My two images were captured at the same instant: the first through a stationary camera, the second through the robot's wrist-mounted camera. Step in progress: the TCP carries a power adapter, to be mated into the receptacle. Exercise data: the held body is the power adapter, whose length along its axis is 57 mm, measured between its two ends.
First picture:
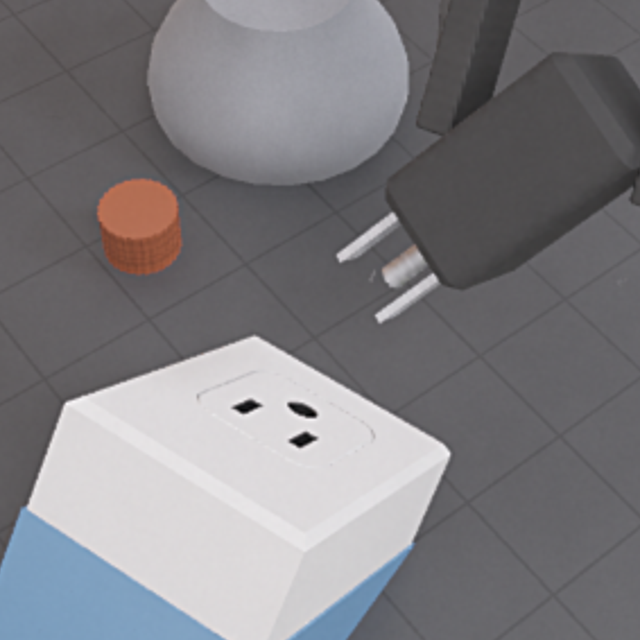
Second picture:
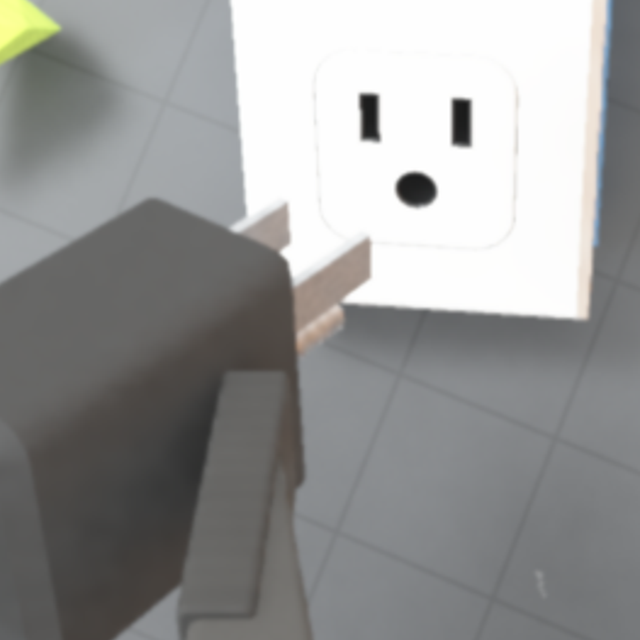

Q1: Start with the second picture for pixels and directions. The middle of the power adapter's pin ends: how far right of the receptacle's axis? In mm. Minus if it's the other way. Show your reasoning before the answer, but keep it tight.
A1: Tip at x=329, y=271, receptacle at x=415, y=153
Gap along the axis ≈ 31.8 mm
Pushed straight in, it lands at x=371, y=147
Its miss has a component of 44.1 px left
Scale that way ≈ 7.21 px/mm
Offset = 44.1 / 7.21 = 6.1 mm
=> -6.1
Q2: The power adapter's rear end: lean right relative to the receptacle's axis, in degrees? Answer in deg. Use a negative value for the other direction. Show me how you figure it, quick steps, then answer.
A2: Tip at x=329, y=271
30 mm back along its center line: x=151, y=395
If it were straight, that would be at x=277, y=426
The difference has a component of 133.3 px left
At about 9.39 px/mm, that's 133.3 / 9.39 = 14.2 mm
Its rear end leans asin(14.2 / 30) = 28° that way, so its tip points right
=> -28
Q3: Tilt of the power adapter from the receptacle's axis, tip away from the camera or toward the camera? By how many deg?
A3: 10° toward
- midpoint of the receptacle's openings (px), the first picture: x=288, y=416
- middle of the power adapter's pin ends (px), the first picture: x=376, y=283
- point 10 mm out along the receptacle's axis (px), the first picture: x=307, y=370
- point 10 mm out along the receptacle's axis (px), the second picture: x=405, y=189
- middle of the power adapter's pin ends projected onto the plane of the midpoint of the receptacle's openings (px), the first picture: x=313, y=433
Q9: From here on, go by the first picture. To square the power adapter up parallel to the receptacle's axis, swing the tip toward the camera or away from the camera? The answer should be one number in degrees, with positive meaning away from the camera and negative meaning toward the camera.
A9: -10
